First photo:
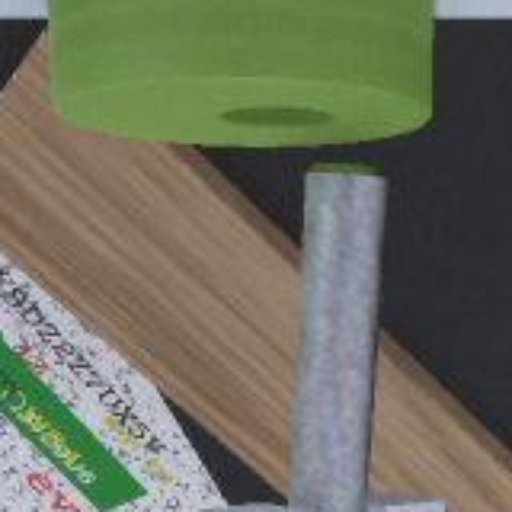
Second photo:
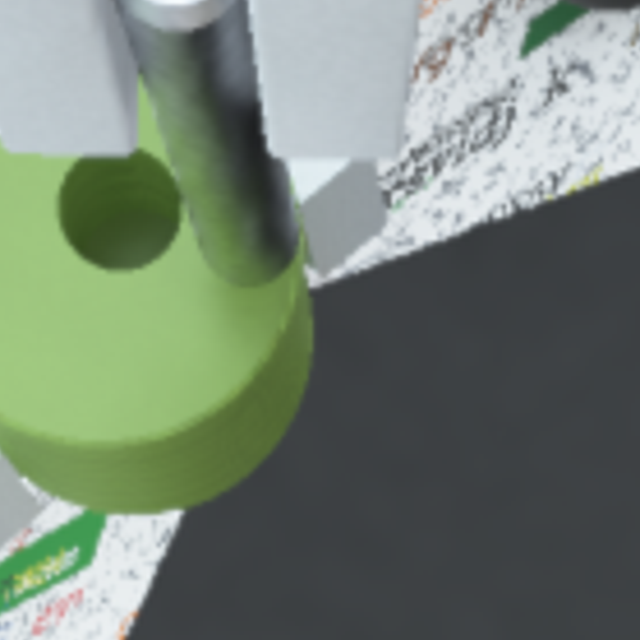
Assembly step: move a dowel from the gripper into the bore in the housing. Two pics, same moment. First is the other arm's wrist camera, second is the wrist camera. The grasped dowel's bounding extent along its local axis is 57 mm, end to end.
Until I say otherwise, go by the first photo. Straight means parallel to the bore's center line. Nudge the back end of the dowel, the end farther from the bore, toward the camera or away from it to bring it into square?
Toward the camera

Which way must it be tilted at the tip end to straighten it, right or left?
left

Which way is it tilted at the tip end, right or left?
right

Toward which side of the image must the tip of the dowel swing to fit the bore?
Left

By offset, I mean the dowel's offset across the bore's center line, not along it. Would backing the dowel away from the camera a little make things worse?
Yes

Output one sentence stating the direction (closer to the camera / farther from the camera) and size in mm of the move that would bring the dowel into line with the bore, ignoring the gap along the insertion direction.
Move it 10.9 mm closer to the camera.

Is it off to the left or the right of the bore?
right
